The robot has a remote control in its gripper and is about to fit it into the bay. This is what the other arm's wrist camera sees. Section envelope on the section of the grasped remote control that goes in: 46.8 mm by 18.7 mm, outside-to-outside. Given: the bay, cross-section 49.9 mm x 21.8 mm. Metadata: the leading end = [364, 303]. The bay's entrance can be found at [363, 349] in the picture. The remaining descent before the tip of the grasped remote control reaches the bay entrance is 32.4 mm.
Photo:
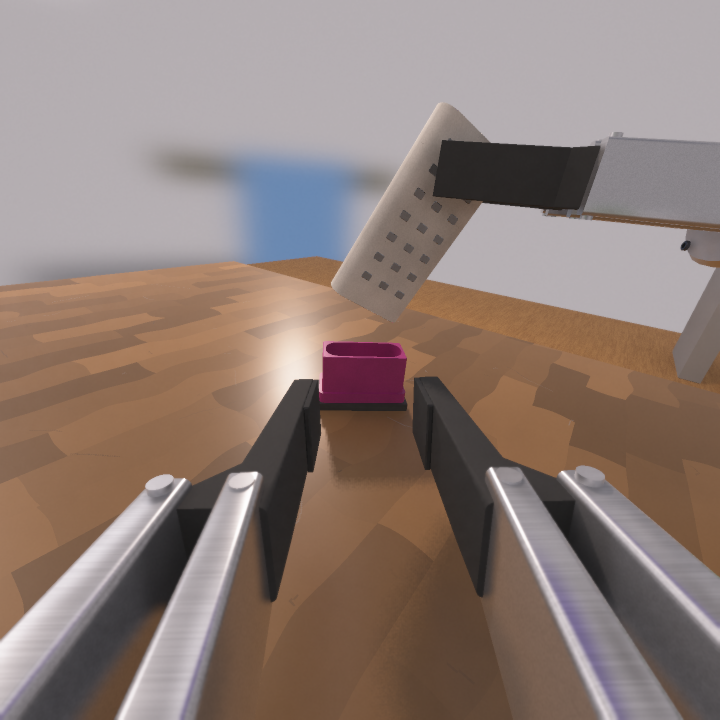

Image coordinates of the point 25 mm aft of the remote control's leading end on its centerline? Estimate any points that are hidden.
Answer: [387, 267]
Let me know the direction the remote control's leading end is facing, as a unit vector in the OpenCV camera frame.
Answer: [-0.54, 0.75, 0.39]
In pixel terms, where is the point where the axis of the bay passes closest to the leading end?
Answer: [367, 301]
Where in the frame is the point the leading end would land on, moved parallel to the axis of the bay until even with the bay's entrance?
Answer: [360, 351]
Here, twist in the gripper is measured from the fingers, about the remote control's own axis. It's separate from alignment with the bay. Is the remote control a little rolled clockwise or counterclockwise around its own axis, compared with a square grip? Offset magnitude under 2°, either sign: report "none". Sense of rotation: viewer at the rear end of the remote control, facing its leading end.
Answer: counterclockwise
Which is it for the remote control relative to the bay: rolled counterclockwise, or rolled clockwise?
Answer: counterclockwise
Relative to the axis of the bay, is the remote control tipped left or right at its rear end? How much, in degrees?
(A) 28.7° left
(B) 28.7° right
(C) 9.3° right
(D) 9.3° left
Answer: B
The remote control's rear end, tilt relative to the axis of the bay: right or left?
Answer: right
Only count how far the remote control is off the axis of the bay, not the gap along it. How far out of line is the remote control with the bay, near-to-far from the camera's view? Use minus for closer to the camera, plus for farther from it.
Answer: -3 mm
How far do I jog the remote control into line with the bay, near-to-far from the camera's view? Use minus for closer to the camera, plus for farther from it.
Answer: +3 mm
